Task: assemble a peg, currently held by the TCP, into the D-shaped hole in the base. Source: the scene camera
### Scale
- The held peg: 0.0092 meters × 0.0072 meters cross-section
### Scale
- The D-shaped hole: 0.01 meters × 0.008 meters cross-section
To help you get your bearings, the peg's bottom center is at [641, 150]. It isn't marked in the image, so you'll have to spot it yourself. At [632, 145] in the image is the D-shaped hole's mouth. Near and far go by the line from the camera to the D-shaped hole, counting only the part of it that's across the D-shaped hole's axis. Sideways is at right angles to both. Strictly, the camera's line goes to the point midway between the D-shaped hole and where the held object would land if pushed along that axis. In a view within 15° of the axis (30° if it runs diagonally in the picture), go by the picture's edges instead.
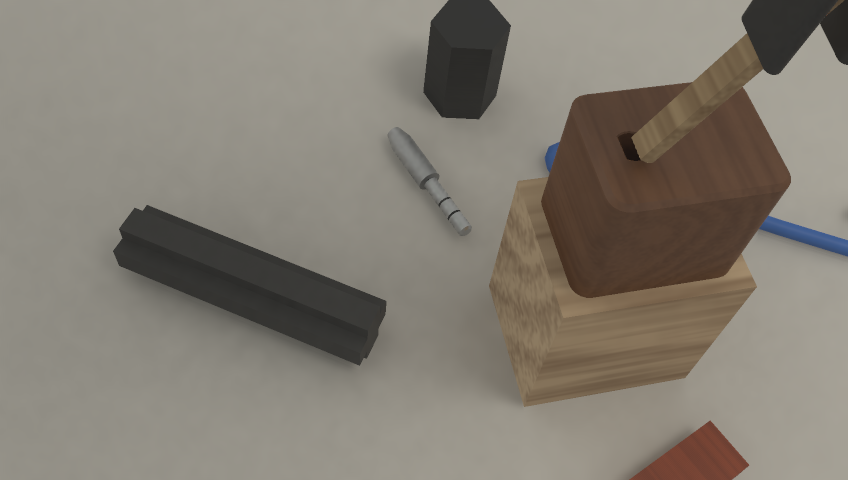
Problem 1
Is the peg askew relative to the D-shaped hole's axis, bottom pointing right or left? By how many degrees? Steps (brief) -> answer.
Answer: Bottom at [641, 150]
30 mm back along its center line: [721, 80]
If it were straight, that would be at [676, 74]
The difference has a component of 45.1 px right
At about 4.11 px/mm, that's 45.1 / 4.11 = 11.0 mm
Its rear end leans asin(11.0 / 30) = 22° that way, so its bottom points left
=> 22° left
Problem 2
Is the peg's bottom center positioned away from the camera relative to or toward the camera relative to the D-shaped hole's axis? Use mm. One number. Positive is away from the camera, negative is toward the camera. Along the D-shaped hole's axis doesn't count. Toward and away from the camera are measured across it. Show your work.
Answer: Bottom at [641, 150], D-shaped hole at [632, 145]
Gap along the axis ≈ 3.9 mm
Pushed straight in, it lands at [637, 158]
Its miss has a component of 10.1 px toward the camera
Scale that way ≈ 2.69 px/mm
Offset = 10.1 / 2.69 = 3.8 mm
=> -3.8
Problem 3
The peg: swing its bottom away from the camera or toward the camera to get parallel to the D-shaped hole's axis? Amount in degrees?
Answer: 14° away
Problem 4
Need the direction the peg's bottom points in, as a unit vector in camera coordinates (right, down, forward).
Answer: [-0.50, 0.51, 0.70]
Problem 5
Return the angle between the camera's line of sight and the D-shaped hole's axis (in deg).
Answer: 42
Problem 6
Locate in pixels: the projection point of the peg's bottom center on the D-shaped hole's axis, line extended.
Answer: [636, 137]
